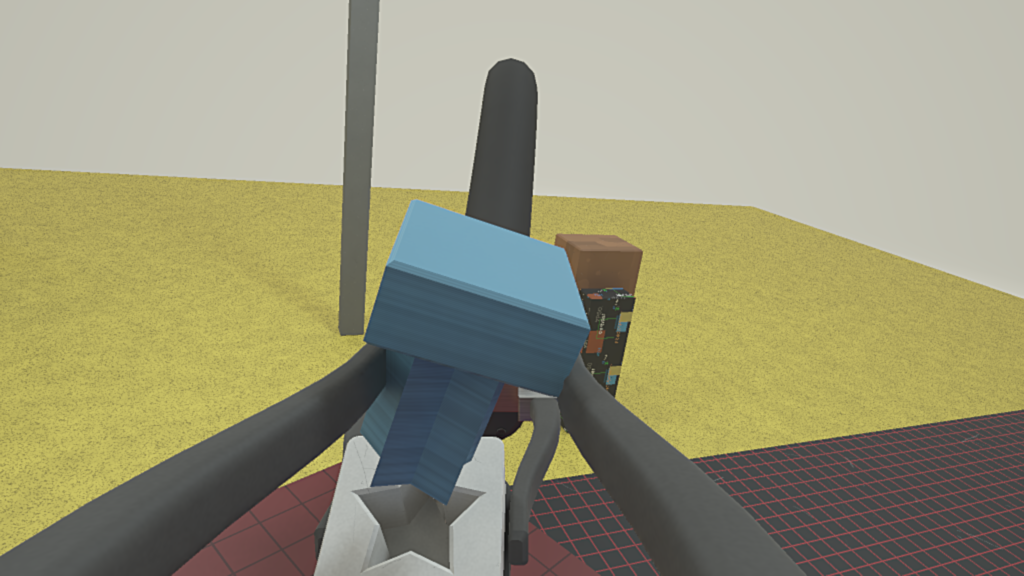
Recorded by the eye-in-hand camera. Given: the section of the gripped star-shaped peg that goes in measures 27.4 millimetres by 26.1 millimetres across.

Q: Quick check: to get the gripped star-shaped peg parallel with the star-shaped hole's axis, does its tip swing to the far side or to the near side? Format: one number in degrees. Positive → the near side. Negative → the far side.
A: -11
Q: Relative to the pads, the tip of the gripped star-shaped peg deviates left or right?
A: left
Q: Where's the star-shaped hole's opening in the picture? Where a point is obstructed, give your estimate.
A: [415, 512]
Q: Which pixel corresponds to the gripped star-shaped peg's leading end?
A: [414, 459]
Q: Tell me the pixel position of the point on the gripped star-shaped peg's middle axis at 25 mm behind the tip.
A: [447, 372]
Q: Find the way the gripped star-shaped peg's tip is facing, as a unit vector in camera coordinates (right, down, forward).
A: [-0.34, 0.86, 0.38]
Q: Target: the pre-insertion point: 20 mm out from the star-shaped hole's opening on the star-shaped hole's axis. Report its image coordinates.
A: [405, 470]
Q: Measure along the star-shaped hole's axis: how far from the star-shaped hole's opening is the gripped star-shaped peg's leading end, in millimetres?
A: 20.8 mm
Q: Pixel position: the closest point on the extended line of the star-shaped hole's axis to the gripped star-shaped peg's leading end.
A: [405, 468]
